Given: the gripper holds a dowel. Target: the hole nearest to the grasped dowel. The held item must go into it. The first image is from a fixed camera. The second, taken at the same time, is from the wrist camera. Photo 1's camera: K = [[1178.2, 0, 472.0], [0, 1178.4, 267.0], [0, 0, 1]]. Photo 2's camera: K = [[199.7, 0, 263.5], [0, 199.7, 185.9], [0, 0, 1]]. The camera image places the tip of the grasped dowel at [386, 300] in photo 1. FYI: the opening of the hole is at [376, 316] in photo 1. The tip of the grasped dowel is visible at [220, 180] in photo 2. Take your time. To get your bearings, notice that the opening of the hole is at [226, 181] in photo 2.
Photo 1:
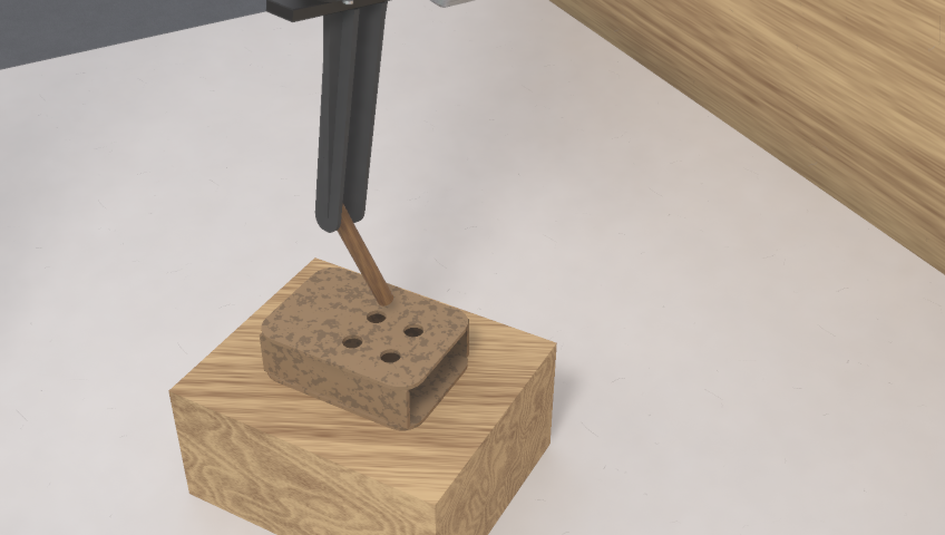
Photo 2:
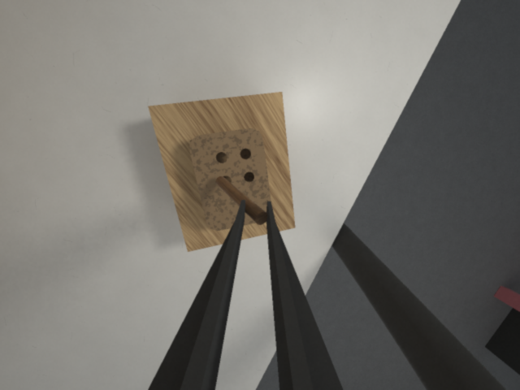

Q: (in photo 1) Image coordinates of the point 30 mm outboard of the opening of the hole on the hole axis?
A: [374, 273]
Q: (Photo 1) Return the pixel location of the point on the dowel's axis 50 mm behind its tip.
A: [353, 242]
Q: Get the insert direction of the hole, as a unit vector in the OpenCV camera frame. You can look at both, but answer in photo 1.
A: [-0.01, 0.80, 0.60]
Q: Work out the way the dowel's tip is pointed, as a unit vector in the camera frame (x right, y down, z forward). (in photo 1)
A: [0.28, 0.63, 0.72]
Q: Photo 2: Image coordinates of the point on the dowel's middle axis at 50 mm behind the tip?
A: [242, 200]
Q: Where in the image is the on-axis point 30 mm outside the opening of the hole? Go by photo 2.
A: [226, 188]
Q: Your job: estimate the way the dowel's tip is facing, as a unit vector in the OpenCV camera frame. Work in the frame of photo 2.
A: [-0.51, -0.33, 0.79]
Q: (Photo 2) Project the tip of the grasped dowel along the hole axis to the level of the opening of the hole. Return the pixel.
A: [220, 178]
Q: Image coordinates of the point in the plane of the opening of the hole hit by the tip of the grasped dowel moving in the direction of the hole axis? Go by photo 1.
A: [386, 313]
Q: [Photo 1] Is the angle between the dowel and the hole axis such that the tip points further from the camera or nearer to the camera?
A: further
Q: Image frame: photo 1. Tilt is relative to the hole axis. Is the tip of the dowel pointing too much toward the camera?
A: No
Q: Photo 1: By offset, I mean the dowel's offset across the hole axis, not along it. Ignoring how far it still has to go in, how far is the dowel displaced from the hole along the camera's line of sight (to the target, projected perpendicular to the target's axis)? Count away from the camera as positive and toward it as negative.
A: +2.3 mm
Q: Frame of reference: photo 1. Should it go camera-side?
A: Yes.
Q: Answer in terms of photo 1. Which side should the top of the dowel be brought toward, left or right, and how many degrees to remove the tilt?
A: Right, 18°
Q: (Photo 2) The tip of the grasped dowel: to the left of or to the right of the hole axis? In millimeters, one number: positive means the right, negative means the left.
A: -5.7
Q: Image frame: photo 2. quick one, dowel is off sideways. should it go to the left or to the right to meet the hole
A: to the right
